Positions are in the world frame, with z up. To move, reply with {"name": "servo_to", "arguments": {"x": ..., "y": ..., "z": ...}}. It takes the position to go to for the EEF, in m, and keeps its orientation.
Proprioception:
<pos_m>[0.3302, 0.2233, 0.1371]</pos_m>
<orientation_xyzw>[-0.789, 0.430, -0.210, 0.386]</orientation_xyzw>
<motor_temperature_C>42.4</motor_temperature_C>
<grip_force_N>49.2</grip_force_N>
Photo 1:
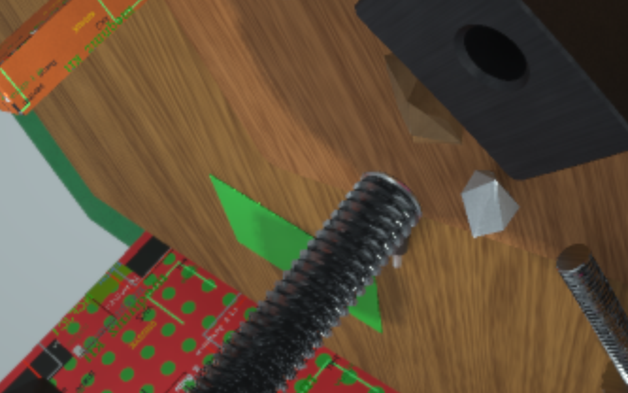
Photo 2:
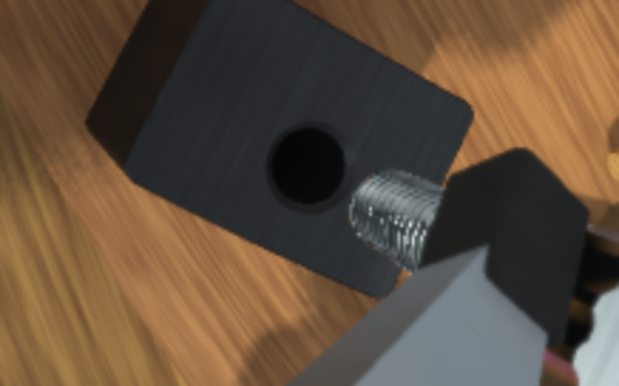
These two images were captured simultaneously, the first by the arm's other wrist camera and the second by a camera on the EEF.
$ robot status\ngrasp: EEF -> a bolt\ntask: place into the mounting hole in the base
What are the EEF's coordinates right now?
[0.3302, 0.2233, 0.1371]
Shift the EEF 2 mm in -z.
{"name": "servo_to", "arguments": {"x": 0.3302, "y": 0.2233, "z": 0.1351}}
